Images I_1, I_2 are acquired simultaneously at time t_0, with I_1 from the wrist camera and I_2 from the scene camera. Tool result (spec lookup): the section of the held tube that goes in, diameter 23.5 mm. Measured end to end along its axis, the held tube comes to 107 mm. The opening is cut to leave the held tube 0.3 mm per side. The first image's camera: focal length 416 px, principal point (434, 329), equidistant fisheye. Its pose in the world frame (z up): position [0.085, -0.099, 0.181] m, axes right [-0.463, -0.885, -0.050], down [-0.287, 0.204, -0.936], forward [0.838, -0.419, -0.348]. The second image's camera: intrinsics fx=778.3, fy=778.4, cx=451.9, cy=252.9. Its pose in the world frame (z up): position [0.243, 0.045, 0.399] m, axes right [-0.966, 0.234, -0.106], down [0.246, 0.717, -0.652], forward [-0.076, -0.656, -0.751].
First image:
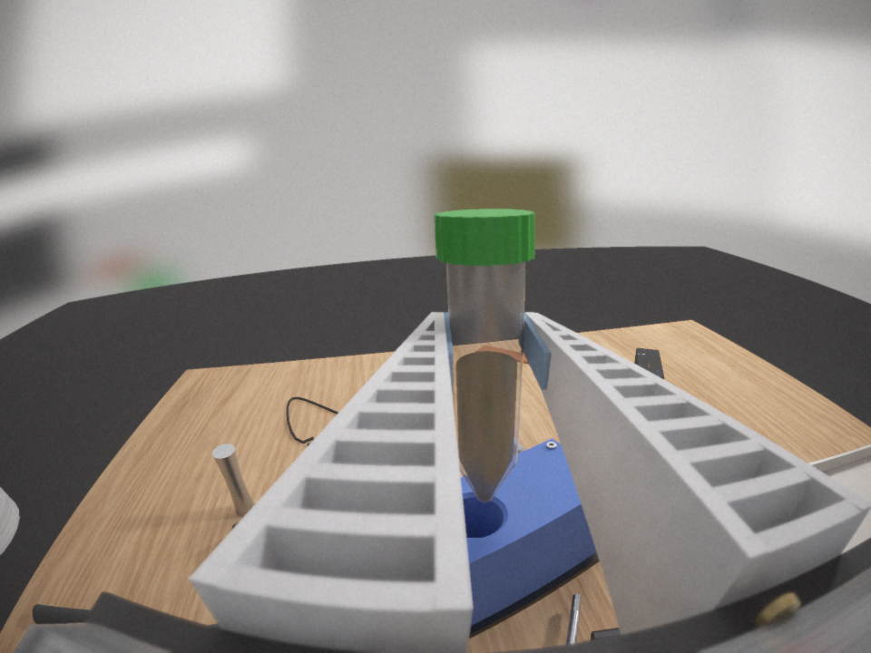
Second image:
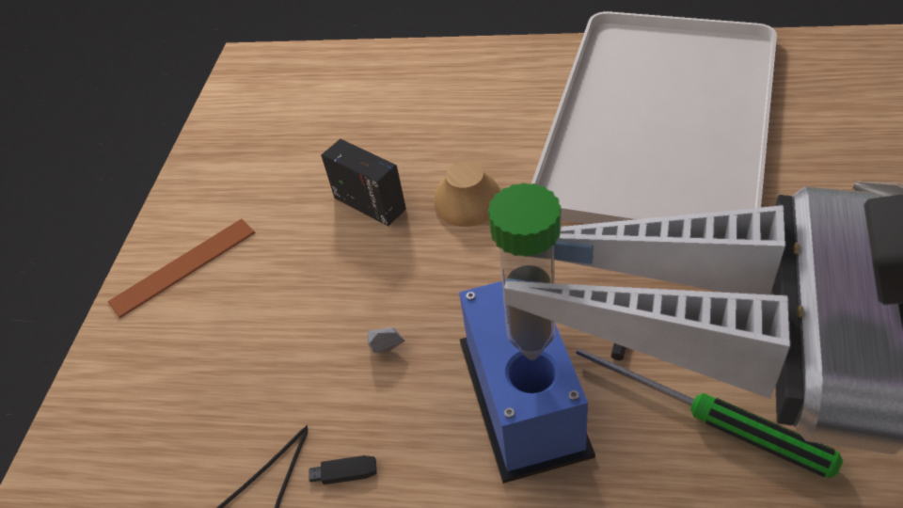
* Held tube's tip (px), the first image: (484, 497)
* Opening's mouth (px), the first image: (474, 514)
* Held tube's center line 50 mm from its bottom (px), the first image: (486, 388)
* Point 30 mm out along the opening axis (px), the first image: (474, 458)
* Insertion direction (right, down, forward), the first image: [0.05, 0.94, 0.35]
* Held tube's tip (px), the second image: (532, 355)
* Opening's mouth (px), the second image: (531, 371)
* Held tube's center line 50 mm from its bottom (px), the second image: (528, 294)
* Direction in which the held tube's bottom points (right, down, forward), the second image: [0.11, 0.65, 0.75]
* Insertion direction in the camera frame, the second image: [0.11, 0.65, 0.75]
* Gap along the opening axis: 9.0 mm
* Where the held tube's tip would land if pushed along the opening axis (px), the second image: (532, 364)
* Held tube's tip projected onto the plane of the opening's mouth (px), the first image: (484, 513)
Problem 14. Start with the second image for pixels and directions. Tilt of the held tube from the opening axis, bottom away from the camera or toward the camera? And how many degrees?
0°
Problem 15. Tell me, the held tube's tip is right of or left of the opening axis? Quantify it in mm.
Right, 0.7 mm
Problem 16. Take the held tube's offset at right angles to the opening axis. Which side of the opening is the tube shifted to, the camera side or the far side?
The far side, 4.0 mm.
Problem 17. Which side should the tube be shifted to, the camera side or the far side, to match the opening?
The camera side, 4.0 mm.
